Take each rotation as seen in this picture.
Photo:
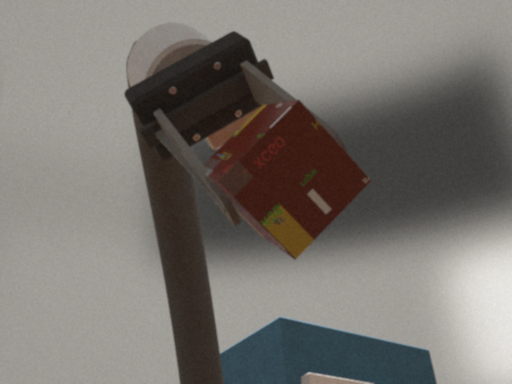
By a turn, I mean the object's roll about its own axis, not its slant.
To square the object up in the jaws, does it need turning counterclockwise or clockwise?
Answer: clockwise
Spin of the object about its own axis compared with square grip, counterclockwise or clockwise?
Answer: counterclockwise
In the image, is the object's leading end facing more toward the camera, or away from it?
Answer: toward
